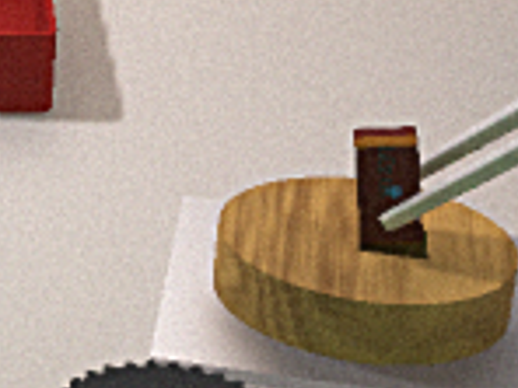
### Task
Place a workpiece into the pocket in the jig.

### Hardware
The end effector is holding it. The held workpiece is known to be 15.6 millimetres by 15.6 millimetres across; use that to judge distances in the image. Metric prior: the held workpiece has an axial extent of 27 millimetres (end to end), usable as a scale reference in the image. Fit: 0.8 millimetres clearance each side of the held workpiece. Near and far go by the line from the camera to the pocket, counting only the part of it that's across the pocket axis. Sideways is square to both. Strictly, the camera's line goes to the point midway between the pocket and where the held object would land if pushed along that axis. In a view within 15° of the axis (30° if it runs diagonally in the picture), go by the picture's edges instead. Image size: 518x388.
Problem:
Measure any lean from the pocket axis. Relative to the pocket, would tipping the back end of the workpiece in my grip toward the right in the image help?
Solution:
Yes
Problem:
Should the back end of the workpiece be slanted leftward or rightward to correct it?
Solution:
It should be slanted rightward.
